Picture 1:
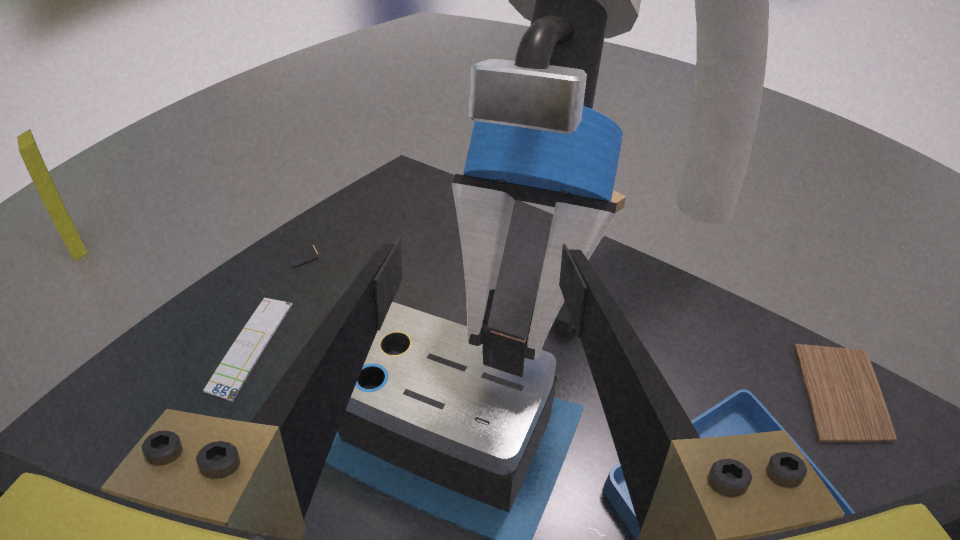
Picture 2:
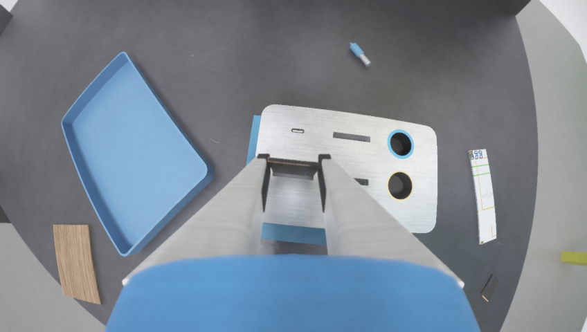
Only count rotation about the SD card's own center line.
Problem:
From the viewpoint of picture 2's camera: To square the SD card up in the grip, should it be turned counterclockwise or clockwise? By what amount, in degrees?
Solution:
5.6° counterclockwise
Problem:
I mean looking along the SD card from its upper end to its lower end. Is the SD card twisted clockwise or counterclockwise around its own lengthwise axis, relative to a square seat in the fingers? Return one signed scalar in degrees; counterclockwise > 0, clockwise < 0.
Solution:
-5.6
